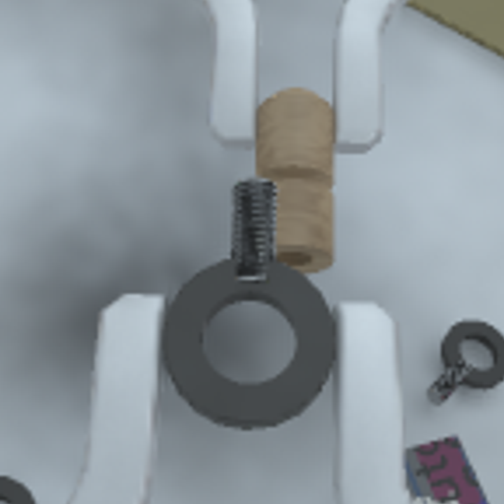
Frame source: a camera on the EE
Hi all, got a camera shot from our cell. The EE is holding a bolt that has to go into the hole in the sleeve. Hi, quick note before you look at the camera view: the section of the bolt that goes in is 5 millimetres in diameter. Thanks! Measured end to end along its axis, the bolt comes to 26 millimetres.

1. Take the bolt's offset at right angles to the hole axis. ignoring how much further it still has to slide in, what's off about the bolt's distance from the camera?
it's too close

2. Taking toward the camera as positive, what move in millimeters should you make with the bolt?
-21.8 mm

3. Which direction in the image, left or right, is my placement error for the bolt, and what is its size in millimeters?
Left, 4.7 mm
